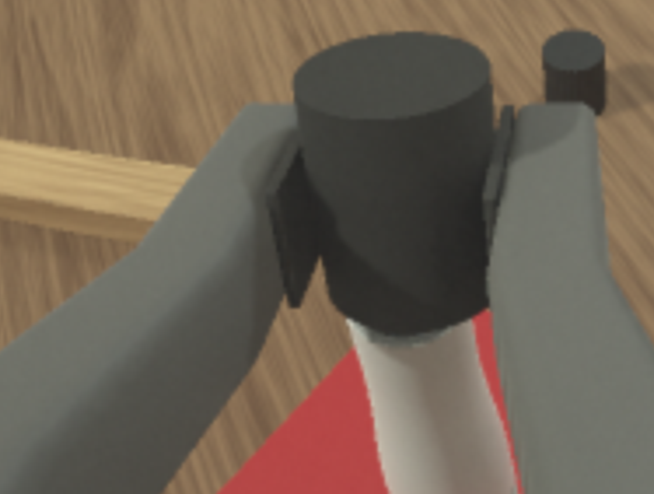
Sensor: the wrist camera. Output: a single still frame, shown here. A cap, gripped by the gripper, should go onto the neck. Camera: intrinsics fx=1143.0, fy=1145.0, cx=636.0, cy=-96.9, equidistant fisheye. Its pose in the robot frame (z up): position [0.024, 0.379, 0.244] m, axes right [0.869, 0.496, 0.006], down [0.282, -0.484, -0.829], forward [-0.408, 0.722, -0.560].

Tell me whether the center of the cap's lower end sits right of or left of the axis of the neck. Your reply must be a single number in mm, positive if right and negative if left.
1.8
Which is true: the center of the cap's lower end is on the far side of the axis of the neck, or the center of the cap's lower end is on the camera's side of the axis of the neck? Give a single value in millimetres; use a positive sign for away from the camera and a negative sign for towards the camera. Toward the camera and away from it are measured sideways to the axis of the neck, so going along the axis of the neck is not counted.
-3.6
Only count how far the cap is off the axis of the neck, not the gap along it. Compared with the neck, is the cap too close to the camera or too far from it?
Too close
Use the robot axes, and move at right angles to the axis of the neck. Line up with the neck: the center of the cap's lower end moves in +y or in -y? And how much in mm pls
+y, 1.1 mm
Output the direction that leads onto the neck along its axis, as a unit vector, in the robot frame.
[0.00, 0.00, -1.00]
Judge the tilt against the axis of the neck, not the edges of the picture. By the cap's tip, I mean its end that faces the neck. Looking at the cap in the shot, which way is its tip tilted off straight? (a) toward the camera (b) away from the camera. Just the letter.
a
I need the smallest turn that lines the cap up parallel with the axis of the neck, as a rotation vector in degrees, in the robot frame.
[14, 10, 0]
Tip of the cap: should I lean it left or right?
Right.
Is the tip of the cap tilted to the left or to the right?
The tip is tilted to the left.
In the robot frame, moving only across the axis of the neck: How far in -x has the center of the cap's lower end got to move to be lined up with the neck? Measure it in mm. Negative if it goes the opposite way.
3.9
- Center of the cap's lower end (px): (417,279)
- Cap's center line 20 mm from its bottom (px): (396,116)
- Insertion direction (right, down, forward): [-0.01, 0.83, 0.56]
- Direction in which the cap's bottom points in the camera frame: [0.02, 0.95, 0.30]
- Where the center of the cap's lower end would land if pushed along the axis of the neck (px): (425,317)
